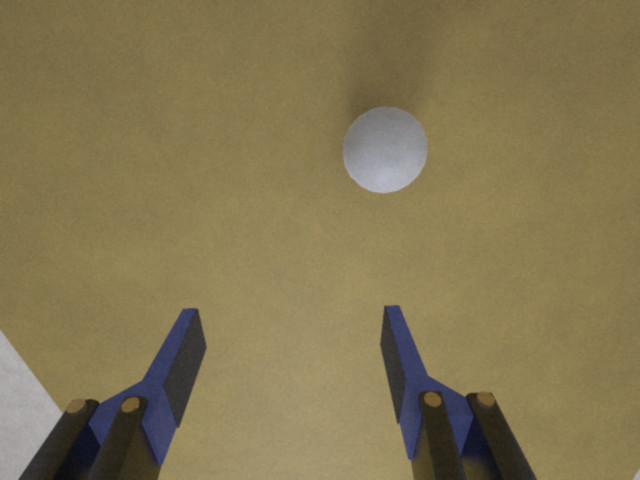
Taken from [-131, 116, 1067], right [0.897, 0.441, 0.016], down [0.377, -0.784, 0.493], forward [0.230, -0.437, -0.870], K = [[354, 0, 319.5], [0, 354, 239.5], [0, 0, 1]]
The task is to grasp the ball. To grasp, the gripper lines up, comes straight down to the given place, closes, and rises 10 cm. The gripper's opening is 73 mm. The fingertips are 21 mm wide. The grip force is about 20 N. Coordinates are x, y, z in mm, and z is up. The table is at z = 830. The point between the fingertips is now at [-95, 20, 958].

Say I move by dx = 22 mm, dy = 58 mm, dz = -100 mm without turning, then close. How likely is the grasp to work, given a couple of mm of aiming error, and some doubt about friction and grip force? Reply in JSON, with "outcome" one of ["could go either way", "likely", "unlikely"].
{"outcome": "likely"}

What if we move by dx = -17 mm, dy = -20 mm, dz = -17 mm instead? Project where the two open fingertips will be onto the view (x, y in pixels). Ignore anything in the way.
[165, 319] and [322, 317]

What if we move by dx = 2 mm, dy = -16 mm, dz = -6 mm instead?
[200, 344] and [366, 342]

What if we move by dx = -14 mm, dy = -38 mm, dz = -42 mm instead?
[177, 311] and [311, 309]

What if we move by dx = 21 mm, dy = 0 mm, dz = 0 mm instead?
[252, 344] and [425, 341]

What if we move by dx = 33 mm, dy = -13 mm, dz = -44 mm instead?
[276, 307] and [407, 305]

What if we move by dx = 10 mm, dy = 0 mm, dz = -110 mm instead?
[260, 218] and [367, 217]

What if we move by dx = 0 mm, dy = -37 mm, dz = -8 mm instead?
[184, 368] and [338, 366]

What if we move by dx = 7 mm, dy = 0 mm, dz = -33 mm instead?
[235, 284] and [383, 282]
